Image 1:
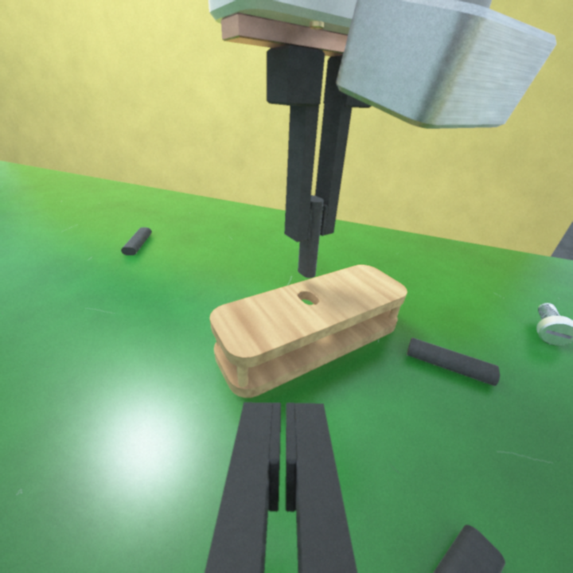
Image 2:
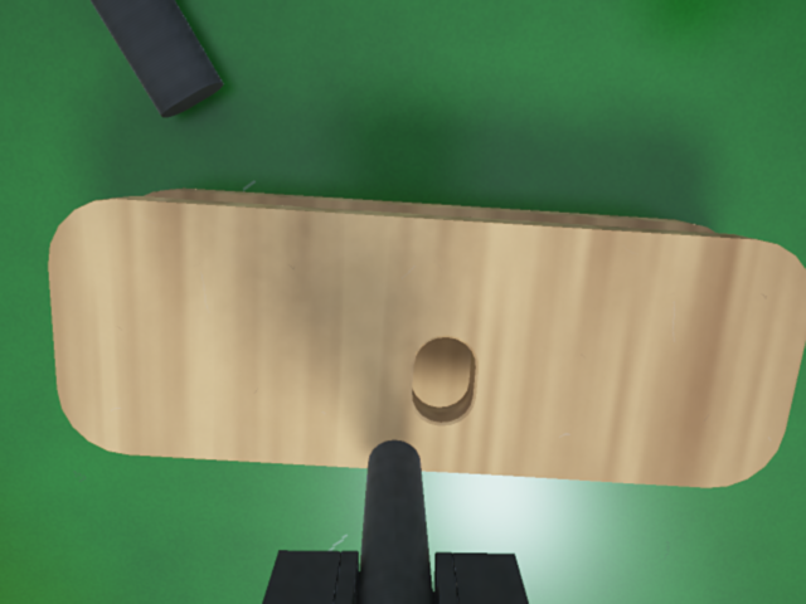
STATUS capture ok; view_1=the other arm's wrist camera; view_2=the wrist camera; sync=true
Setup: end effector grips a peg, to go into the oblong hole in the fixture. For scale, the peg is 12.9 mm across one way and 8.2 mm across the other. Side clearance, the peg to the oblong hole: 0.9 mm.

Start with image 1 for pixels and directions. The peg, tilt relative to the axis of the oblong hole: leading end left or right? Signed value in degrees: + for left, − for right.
-1
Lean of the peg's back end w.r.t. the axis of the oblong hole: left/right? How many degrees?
1° left
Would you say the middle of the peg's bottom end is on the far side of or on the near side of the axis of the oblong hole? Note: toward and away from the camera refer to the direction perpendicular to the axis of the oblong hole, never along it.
Far side
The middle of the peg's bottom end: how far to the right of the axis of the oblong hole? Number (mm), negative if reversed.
-2.5
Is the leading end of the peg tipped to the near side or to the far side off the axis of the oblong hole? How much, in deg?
1° to the far side
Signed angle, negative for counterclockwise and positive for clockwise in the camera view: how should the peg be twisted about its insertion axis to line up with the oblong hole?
3°
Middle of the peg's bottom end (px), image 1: (306, 272)
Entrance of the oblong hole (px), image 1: (308, 297)
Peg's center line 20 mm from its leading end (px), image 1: (309, 243)
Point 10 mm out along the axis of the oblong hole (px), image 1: (309, 283)
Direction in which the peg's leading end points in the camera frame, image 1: [-0.03, 0.83, 0.56]
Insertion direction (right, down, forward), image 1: [-0.05, 0.83, 0.55]
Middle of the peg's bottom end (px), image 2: (394, 478)
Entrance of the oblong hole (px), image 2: (443, 381)
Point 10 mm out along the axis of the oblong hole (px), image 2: (448, 406)
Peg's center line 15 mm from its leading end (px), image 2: (394, 537)
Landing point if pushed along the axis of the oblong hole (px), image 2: (394, 454)
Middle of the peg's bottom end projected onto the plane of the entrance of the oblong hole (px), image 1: (305, 283)
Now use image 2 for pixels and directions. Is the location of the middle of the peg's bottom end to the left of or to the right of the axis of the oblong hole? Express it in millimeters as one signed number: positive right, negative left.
-8.7
